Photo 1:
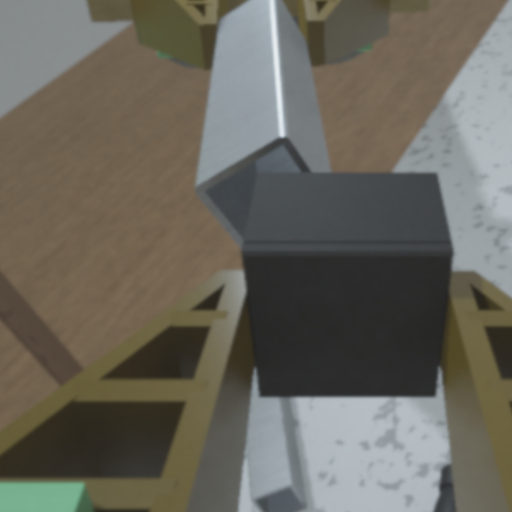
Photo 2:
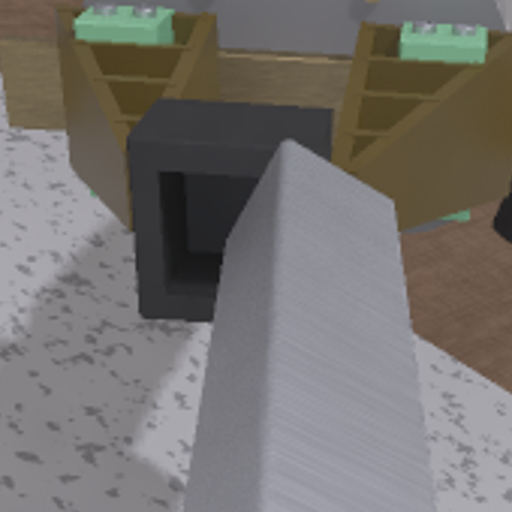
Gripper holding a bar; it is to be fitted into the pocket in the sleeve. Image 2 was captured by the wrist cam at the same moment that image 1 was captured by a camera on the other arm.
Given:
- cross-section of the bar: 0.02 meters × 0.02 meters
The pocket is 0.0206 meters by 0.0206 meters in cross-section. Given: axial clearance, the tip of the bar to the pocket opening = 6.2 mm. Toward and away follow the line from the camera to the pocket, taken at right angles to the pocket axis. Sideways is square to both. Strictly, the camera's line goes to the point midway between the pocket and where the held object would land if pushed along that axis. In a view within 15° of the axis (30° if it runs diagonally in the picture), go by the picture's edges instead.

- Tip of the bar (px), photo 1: [269, 203]
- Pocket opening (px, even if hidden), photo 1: [347, 246]
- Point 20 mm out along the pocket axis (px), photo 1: [347, 191]
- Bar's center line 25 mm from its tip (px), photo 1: [267, 145]
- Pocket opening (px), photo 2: [224, 238]
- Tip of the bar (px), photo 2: [309, 226]
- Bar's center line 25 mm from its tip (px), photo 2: [308, 293]
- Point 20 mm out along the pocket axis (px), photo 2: [201, 287]
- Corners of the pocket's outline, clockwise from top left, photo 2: [158, 170], [287, 179], [286, 302], [165, 294]
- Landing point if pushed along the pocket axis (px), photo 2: [313, 212]
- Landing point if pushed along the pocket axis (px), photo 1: [265, 221]

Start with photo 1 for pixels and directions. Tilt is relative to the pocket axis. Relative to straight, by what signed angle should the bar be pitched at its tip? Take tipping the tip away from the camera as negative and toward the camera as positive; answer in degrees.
-2°

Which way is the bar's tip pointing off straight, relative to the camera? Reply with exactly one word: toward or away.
toward

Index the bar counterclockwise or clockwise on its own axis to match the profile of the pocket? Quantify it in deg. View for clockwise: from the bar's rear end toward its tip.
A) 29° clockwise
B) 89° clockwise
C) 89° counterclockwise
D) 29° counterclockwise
D

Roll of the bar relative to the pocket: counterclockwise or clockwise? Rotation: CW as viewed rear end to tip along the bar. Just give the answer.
Clockwise

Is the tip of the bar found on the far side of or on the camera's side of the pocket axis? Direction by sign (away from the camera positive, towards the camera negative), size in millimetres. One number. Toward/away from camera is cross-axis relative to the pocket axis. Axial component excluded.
-4

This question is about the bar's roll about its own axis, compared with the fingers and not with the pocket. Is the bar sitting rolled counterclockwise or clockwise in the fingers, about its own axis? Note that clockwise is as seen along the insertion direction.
Clockwise

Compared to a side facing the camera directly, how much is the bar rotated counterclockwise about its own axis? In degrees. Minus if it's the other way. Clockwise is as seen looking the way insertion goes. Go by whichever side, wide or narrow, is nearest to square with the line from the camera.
-32

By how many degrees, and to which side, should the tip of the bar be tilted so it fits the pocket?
6° to the left

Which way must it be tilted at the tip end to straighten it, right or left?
left

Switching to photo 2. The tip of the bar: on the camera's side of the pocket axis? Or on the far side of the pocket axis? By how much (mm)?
10 mm to the camera's side
